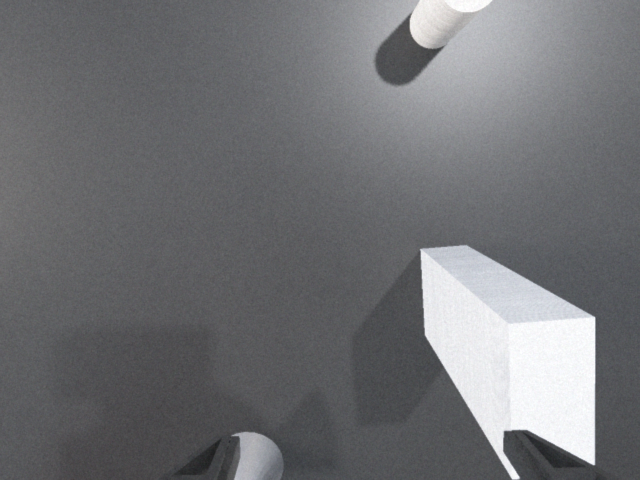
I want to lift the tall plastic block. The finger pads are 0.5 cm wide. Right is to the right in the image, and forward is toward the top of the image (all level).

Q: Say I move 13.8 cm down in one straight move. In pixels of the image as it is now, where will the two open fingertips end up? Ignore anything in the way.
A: (284, 291) and (403, 289)

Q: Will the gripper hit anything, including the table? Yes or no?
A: Yes
